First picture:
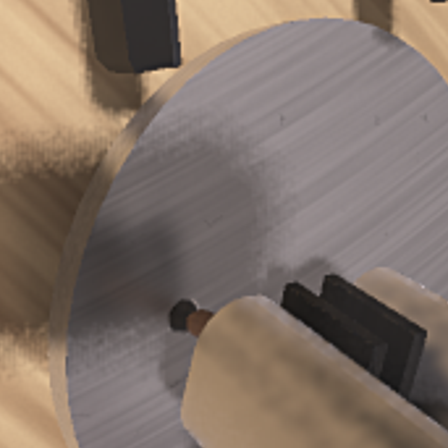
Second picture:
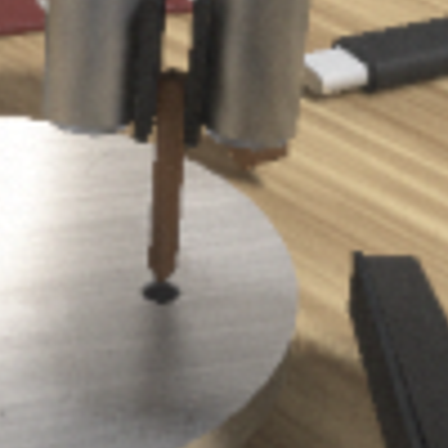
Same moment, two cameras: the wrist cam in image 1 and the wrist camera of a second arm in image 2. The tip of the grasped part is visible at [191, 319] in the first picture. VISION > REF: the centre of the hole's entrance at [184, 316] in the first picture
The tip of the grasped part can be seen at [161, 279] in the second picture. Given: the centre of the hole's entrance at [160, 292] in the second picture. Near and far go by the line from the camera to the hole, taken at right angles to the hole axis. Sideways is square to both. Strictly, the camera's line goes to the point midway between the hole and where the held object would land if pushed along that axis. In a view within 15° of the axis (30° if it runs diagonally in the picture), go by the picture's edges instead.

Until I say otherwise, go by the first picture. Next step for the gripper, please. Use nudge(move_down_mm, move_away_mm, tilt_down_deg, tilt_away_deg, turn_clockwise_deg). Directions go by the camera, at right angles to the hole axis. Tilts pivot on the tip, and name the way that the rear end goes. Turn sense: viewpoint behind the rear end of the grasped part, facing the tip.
nudge(0.0, 0.0, 0, 0, 0)
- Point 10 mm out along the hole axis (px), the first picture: [217, 330]
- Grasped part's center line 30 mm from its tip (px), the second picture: [172, 94]
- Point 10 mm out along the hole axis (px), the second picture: [164, 234]
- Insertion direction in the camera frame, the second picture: [-0.05, 0.85, 0.52]
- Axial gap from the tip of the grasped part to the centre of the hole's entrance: 2 mm
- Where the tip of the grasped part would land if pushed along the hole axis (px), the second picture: [160, 292]
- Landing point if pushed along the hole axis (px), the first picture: [184, 316]
